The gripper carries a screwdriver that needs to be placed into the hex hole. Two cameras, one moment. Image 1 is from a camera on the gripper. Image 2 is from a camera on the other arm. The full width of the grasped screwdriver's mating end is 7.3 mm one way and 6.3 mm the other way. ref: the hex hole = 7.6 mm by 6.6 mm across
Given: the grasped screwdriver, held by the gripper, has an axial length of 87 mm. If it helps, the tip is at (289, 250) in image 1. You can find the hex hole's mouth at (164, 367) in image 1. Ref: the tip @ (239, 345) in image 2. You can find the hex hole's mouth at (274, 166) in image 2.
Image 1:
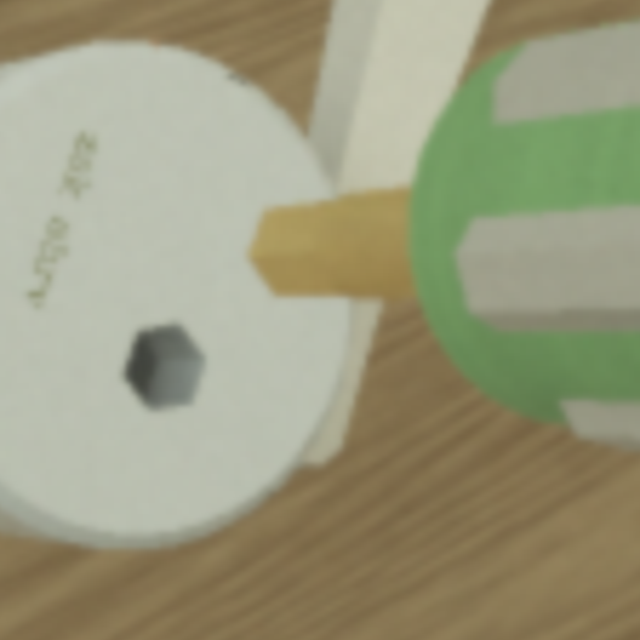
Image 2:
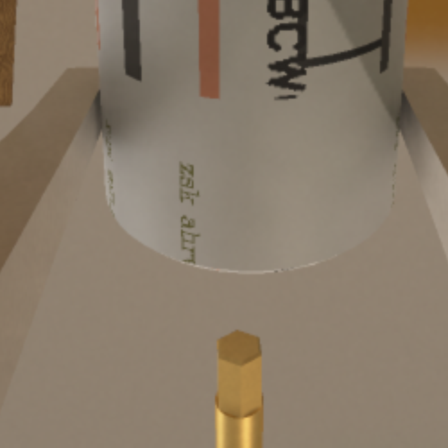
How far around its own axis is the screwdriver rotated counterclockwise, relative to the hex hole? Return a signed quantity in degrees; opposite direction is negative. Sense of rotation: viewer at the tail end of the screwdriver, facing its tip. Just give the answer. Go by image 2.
-2
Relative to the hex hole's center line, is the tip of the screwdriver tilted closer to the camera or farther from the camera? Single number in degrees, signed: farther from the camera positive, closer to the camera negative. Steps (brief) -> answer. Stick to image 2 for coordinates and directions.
Tip at (239, 345)
10 mm back along its center line: (239, 398)
If it were straight, that would be at (239, 398)
The difference has a component of 0.0 px farther from the camera
At about 5.31 px/mm, that's 0.0 / 5.31 = 0.0 mm
Its tail end leans asin(0.0 / 10) = 0° that way
Final answer: 0
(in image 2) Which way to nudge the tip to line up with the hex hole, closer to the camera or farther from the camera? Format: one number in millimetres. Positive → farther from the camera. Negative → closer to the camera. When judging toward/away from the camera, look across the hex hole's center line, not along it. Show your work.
Image 2: tip at (239, 345), hex hole at (274, 166)
Image 1: tip at (289, 250), hex hole at (164, 367)
Let g be the gap along the axis, d the offset away from image 2's camera, and s the offset to the right in image 2
s ≈ -4.9 mm
In image 2 it looks 25.7 mm out along the axis: 0.85 g - 0.53 d - 0.01 s = 25.7
In image 1 it looks -8.3 mm across the axis (down is positive): 0.96 d + 0.26 s = -8.3
Solving: g = 25.6 mm, d = -7.3 mm
Final answer: +7.3
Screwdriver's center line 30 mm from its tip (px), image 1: (527, 233)
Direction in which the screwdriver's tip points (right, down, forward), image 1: [-0.39, 0.00, 0.92]
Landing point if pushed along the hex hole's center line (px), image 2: (239, 194)
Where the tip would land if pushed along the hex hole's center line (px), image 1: (132, 261)
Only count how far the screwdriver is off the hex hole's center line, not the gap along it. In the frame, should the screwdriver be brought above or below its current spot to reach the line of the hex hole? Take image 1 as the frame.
Below
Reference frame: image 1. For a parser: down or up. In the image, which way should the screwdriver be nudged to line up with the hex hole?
down
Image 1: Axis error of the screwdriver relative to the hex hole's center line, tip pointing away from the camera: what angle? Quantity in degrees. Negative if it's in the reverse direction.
0
